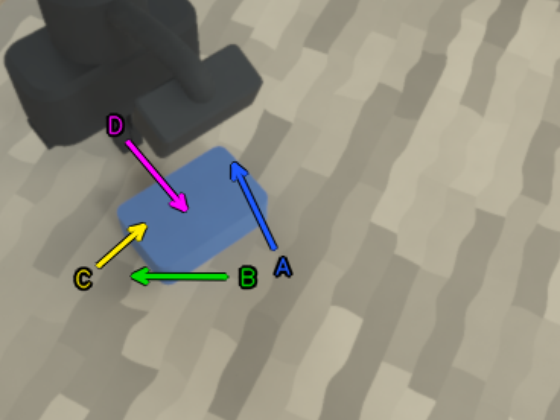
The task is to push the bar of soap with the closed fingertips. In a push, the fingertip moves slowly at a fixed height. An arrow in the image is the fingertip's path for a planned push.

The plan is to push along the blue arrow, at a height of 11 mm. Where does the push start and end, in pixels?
From (273, 247) to (234, 165)

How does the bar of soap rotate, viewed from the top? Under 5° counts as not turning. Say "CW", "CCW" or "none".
CCW
